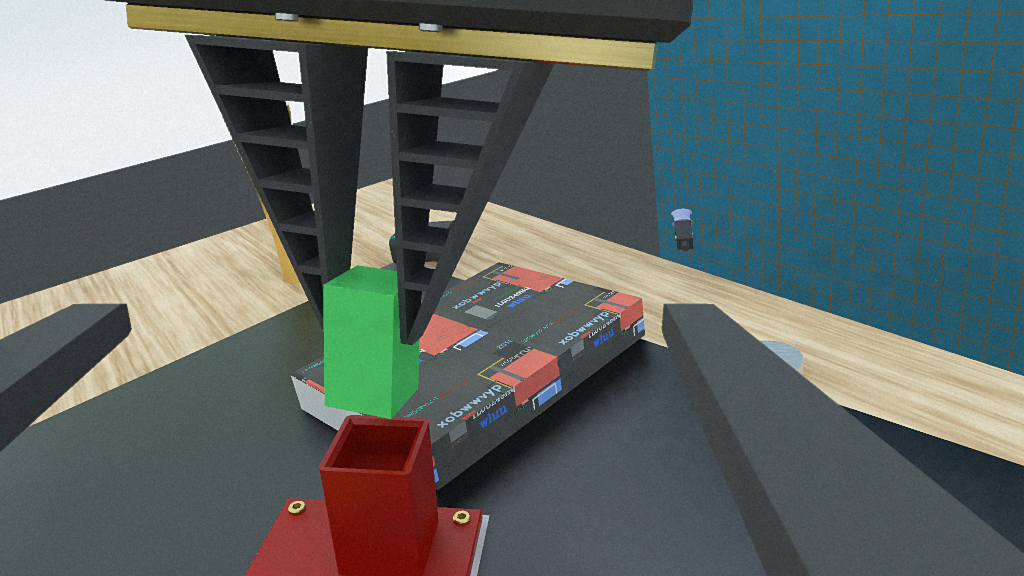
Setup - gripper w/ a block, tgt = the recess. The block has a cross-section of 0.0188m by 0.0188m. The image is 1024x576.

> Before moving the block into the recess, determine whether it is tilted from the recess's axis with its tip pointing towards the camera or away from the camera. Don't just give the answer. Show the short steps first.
Tip at (372,397)
30 mm back along its center line: (374,293)
If it were straight, that would be at (359,298)
The difference has a component of 5.0 px away from the camera
At about 1.68 px/mm, that's 5.0 / 1.68 = 3.0 mm
Its rear end leans asin(3.0 / 30) = 6° that way, so its tip points towards the camera
Final answer: Towards

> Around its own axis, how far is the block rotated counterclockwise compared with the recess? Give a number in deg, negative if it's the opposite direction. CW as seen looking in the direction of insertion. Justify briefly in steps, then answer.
Across its tip, its midline runs from (341,391) to (405,403)
Matched to the recess, that would run from (339,393) to (406,401)
So it's rolled about 8° clockwise
Final answer: -8

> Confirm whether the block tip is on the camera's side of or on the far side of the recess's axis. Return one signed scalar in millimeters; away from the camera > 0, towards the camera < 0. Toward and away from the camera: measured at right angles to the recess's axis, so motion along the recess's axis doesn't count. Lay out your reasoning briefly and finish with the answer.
Tip at (372,397), recess at (376,443)
Gap along the axis ≈ 13.8 mm
Pushed straight in, it lands at (378,438)
Its miss has a component of 4.3 px away from the camera
Scale that way ≈ 2.16 px/mm
Offset = 4.3 / 2.16 = 2.0 mm
Final answer: 2.0

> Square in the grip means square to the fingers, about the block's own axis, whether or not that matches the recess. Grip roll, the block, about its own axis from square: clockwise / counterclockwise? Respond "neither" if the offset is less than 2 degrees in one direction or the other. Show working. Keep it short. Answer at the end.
Across its tip, its midline runs from (341,391) to (405,403)
Square in the fingers, that would run from (341,391) to (405,403)
So it's rolled about 0°
Final answer: neither

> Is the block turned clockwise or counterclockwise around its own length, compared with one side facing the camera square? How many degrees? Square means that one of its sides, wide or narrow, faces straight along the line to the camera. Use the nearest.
Clockwise, 24 degrees

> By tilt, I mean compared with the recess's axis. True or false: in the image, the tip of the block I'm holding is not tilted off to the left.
False

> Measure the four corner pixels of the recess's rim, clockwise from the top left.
(353,420), (418,423), (401,467), (330,464)

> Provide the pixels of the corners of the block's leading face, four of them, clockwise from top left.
(324,406), (356,377), (418,389), (390,419)

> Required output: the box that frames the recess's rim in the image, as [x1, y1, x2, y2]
[330, 420, 418, 467]

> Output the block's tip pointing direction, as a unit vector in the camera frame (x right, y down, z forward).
[-0.07, 0.95, 0.32]

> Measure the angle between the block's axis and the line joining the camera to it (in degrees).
63 degrees

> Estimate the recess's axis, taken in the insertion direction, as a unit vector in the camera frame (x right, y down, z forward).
[0.03, 0.90, 0.44]

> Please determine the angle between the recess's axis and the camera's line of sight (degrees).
53 degrees

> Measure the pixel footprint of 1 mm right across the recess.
3.7

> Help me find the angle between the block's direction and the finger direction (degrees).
0 degrees

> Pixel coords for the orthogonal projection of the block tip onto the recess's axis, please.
(370,401)
